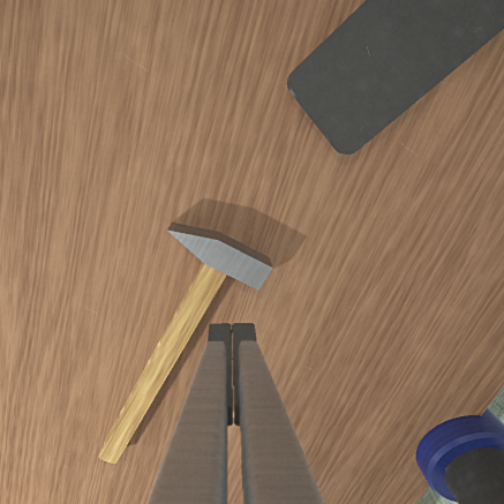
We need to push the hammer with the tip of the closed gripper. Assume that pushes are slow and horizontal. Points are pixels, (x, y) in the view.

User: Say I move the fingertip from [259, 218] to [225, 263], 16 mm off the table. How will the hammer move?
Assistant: It slides along with almost no turn.
